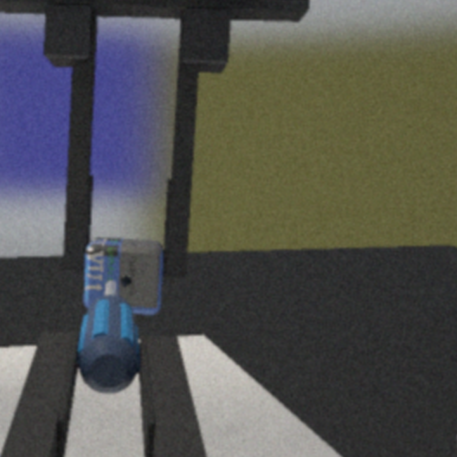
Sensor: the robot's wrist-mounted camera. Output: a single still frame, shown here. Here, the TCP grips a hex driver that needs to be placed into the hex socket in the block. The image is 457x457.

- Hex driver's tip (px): [111, 285]
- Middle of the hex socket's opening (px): [126, 281]
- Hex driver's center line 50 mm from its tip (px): [109, 332]
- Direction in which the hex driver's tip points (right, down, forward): [0.00, -0.15, 0.99]
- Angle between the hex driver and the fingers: 4 degrees
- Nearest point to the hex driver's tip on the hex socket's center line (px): [123, 293]
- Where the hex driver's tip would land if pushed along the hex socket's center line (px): [115, 274]
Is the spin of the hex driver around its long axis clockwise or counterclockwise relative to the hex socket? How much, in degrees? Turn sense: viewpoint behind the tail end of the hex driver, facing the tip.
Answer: Hard to tell from this view: probably between 1 degree counterclockwise and 39 degrees counterclockwise. I'd look again from closer, or from another side.
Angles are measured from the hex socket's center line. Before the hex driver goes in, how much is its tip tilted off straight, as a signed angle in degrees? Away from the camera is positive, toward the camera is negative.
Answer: +2°
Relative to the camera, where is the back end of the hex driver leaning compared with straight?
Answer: Toward the camera
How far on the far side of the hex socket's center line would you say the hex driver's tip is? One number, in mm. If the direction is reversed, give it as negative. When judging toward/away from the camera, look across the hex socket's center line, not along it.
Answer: -1.6
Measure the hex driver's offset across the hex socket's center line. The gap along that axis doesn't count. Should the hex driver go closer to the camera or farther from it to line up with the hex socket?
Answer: Farther
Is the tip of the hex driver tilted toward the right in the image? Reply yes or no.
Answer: no
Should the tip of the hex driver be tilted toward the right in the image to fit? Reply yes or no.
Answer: yes
